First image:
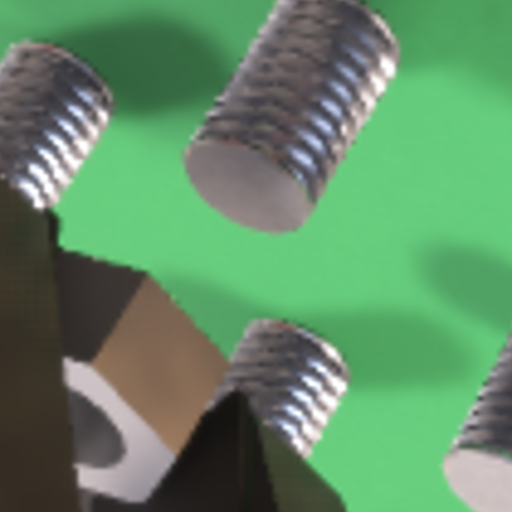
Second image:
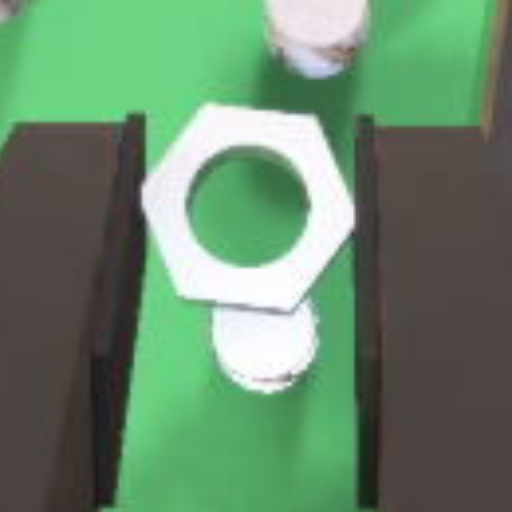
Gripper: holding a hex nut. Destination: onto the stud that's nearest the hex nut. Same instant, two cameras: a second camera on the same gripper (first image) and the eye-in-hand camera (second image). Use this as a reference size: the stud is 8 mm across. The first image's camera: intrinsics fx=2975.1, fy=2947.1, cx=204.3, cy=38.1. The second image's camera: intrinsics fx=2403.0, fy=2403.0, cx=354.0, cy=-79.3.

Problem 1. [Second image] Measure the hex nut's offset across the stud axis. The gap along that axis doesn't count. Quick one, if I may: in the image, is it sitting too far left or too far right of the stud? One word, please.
left

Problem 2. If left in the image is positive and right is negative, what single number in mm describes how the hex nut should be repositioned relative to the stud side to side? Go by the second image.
-0.8 mm

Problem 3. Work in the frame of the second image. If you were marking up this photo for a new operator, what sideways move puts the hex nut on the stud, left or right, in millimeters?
Right, 0.8 mm

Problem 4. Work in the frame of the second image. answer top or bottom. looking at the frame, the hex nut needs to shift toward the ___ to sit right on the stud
bottom

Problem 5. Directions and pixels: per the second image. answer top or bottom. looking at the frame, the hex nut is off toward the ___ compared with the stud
top

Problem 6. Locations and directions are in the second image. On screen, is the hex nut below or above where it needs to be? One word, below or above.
above
